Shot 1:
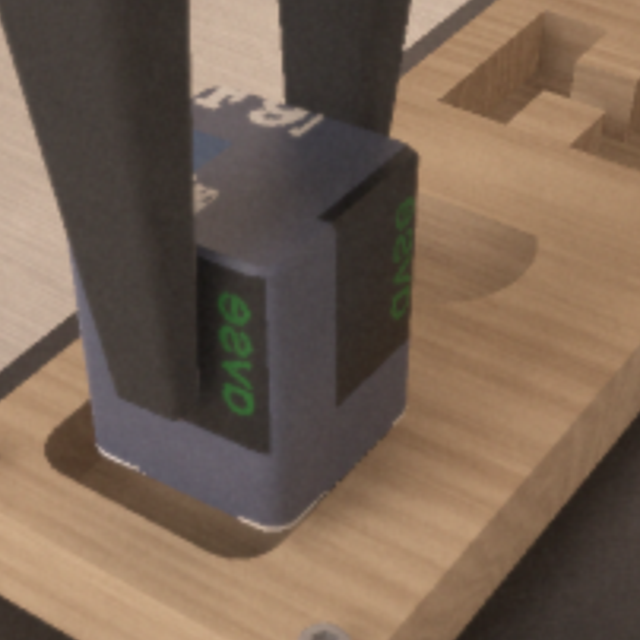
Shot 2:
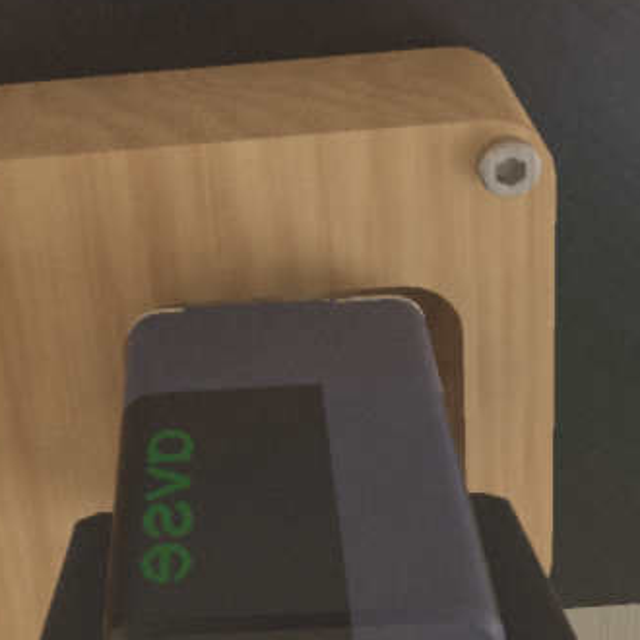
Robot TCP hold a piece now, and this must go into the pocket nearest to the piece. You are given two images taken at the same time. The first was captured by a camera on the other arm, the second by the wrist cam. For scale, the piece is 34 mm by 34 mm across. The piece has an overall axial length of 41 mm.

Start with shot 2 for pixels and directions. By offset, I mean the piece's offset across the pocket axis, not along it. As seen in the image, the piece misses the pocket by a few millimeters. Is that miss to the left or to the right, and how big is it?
To the left, 1.7 mm
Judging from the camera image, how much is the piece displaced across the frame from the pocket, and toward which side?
1.7 mm toward the left
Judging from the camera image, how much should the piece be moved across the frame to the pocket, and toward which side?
1.7 mm toward the right
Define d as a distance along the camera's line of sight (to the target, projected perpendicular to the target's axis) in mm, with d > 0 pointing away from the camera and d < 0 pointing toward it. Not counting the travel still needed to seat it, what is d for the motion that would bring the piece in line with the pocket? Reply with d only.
4.5
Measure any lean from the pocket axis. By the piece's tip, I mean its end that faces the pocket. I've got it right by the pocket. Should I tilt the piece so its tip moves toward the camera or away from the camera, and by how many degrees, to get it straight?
Tip away from the camera, 3°
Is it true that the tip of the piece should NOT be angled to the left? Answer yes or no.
no
